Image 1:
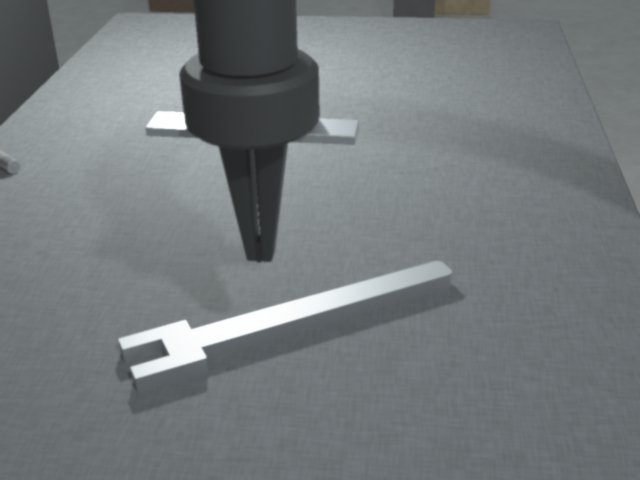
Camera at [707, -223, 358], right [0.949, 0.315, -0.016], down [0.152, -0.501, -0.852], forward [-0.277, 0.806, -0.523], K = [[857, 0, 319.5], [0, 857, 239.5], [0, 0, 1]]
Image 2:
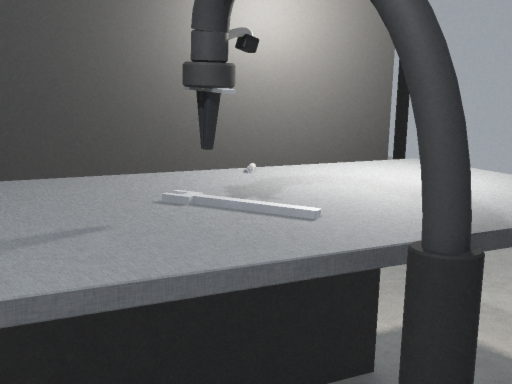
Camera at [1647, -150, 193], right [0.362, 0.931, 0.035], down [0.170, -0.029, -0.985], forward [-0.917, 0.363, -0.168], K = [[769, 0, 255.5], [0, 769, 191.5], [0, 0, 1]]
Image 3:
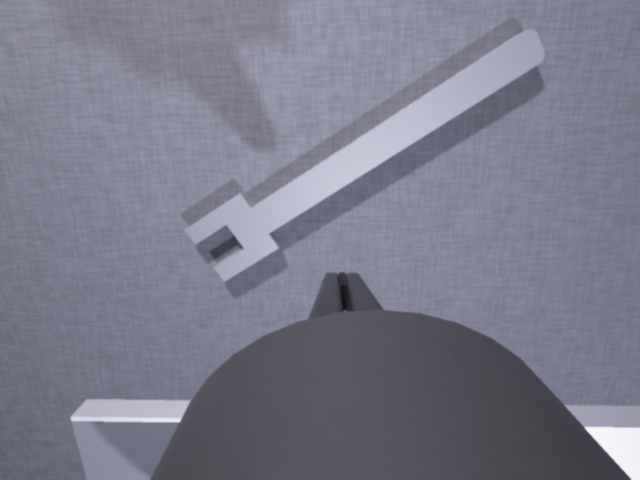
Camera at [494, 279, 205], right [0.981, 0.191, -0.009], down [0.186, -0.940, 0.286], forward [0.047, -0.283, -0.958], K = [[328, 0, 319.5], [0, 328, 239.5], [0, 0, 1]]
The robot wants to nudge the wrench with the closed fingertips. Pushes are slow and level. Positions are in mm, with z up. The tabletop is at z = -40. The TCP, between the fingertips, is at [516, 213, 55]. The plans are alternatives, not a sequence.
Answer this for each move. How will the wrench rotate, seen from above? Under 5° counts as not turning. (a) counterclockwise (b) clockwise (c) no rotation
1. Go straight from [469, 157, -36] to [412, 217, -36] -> b
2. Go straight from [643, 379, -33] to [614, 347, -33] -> c
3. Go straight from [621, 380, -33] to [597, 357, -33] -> c
